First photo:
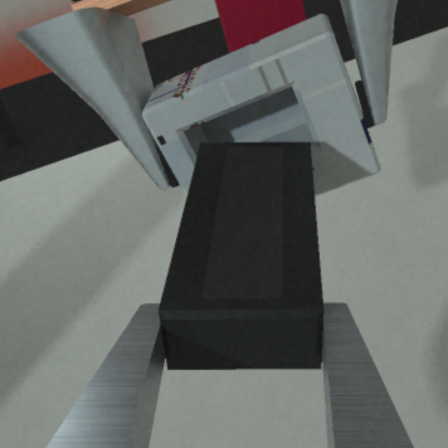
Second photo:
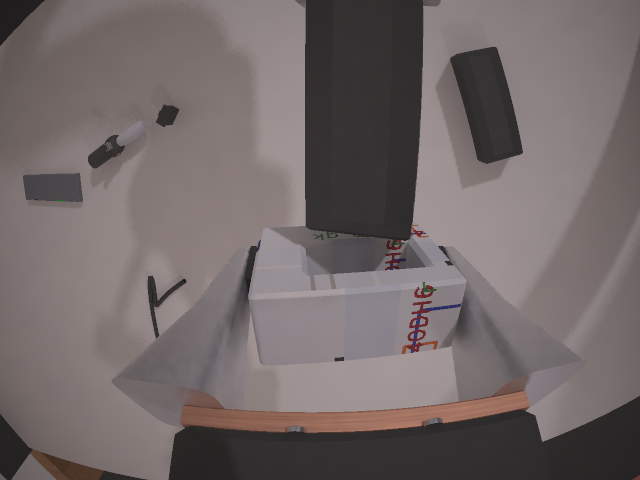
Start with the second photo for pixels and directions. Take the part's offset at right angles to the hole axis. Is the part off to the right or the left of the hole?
It's off to the left.
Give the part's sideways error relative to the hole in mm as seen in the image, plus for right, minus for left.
-1.1 mm
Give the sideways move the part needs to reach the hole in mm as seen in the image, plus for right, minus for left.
+1.1 mm
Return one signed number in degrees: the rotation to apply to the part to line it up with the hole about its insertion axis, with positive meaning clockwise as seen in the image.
-22
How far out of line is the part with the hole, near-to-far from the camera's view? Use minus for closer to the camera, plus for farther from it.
+6.3 mm
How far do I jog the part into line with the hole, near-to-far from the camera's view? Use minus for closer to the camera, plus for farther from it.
-6.3 mm
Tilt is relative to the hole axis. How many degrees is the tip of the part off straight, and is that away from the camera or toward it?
2°, toward the camera
